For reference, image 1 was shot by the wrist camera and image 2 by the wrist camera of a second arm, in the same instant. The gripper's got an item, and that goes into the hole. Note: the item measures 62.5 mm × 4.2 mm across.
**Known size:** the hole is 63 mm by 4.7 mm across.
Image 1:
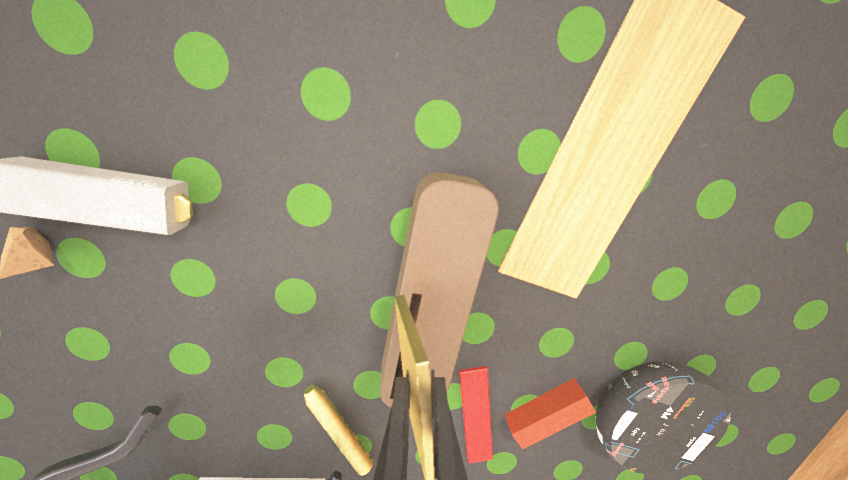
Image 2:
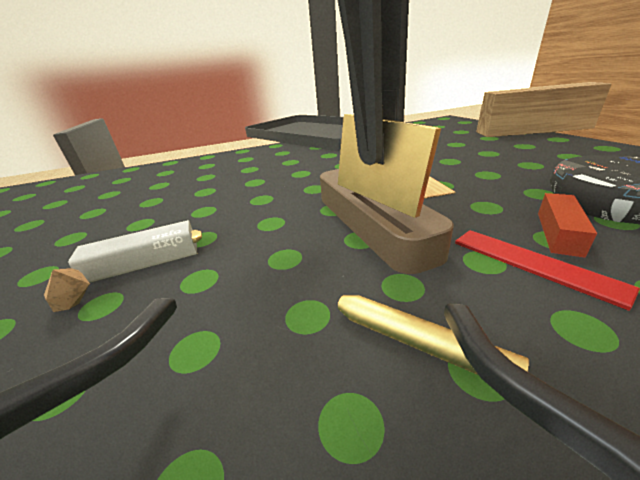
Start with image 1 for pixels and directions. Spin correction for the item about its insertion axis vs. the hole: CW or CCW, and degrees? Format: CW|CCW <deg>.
CW 15
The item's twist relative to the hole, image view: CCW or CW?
CCW
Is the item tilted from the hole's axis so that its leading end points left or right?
left
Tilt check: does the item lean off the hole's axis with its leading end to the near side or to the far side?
near side
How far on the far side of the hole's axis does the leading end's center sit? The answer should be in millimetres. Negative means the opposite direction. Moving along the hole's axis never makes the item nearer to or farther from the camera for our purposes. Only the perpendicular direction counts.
-3.4
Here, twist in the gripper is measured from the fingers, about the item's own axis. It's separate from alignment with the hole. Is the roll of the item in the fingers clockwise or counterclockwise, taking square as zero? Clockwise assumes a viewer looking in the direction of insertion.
counterclockwise
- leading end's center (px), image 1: [405, 351]
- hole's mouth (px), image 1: [405, 349]
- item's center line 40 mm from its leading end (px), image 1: [425, 423]
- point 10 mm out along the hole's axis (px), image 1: [405, 363]
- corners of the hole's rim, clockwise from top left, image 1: [412, 293], [422, 294], [398, 399], [389, 398]
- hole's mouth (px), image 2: [377, 209]
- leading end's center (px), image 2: [373, 198]
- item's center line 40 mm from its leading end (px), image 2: [384, 127]
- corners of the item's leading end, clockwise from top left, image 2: [337, 184], [342, 183], [419, 216], [414, 218]
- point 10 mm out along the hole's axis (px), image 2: [377, 193]
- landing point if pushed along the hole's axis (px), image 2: [373, 207]
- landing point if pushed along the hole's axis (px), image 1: [404, 344]
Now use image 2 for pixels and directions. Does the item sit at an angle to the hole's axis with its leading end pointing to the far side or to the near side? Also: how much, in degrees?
near side, 5 degrees
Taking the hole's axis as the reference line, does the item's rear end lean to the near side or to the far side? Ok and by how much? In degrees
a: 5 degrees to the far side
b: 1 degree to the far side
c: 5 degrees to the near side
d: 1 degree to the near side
a
